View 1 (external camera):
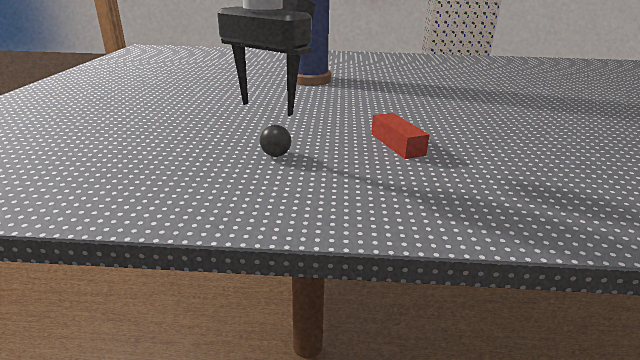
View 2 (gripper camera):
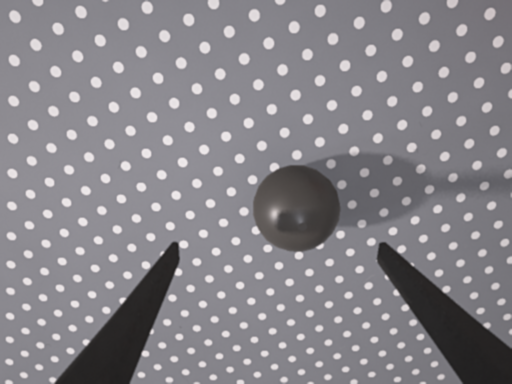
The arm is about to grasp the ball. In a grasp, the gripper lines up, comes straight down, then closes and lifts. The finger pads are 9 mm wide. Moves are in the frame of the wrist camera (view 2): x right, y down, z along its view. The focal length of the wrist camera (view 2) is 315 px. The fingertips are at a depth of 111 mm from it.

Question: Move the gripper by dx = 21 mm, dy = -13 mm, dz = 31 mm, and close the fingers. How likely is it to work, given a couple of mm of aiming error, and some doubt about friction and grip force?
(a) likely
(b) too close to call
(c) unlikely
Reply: b

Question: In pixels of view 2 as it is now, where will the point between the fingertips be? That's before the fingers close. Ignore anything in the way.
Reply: (321, 209)
